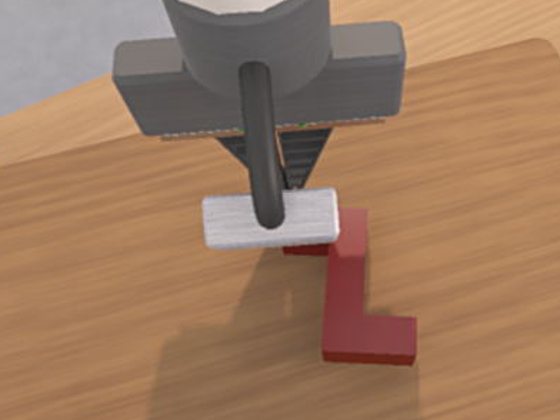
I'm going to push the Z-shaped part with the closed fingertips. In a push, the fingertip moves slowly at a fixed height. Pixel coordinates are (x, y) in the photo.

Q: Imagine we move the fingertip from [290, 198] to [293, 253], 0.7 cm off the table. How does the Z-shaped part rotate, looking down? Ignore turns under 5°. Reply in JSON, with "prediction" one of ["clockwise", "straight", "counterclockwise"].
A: {"prediction": "counterclockwise"}
